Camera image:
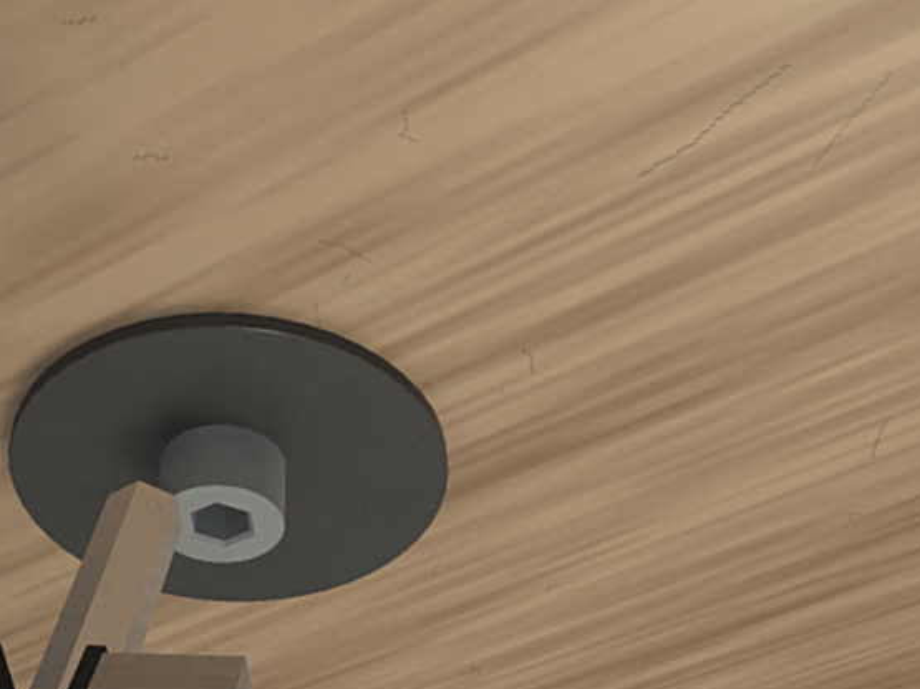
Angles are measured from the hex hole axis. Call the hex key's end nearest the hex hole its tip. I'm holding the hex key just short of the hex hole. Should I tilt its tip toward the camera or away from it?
Toward the camera.

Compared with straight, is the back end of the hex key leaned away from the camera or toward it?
Toward the camera

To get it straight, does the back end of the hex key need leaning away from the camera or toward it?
Away from the camera

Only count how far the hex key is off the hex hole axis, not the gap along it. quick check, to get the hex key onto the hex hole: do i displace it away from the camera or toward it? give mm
away from the camera, 35 mm

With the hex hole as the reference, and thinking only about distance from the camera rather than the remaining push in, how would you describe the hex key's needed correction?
Further from the camera

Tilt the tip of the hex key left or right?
Left

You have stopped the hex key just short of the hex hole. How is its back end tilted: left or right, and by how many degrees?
Left, 9.4°

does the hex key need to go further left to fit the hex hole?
no

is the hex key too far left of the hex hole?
yes
